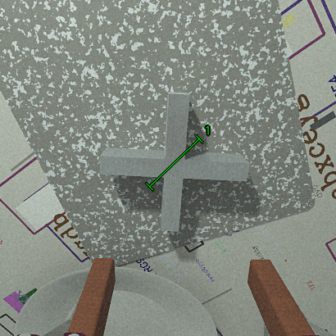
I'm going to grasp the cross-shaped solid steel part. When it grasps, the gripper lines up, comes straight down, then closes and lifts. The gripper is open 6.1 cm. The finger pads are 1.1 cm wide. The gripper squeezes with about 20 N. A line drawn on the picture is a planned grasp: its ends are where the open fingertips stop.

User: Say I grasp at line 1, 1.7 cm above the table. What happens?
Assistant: It's held firmly, and lifts cleanly.
